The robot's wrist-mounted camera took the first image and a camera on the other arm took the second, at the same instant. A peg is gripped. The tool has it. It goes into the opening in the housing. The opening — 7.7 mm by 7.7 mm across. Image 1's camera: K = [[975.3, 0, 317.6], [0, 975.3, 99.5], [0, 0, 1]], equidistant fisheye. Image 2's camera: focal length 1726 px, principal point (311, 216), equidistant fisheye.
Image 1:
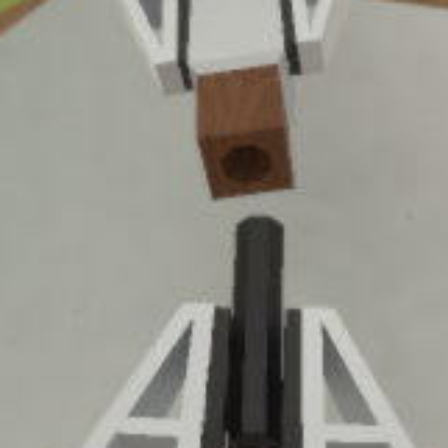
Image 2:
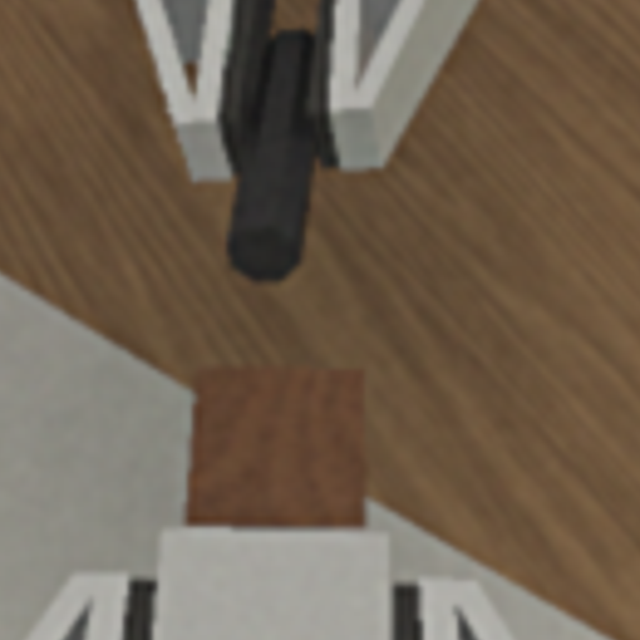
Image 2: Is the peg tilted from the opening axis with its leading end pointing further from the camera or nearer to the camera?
nearer
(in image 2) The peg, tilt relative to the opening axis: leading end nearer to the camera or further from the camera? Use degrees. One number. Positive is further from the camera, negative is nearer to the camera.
-4.1
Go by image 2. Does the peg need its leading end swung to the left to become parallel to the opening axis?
no
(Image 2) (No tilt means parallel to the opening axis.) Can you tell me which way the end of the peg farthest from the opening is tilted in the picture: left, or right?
Right
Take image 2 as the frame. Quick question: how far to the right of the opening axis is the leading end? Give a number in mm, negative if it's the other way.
-2.0
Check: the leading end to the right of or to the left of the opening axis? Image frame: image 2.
left
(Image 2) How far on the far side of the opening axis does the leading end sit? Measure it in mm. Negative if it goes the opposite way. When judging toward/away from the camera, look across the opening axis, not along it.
-2.4
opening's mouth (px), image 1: (246, 164)
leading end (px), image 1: (259, 230)
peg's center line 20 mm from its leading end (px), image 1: (256, 345)
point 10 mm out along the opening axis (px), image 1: (248, 207)
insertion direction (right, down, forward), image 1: [-0.08, -0.59, 0.81]
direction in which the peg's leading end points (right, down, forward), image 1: [-0.02, -0.65, 0.76]
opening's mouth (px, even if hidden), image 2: (280, 420)
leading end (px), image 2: (263, 255)
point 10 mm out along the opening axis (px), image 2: (282, 336)
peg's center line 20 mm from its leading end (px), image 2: (283, 132)
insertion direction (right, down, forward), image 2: [-0.01, 0.65, -0.76]
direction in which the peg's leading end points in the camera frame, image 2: [-0.08, 0.59, -0.80]
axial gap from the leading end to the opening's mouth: 17.9 mm
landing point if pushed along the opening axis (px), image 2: (257, 400)
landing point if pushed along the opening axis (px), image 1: (255, 151)
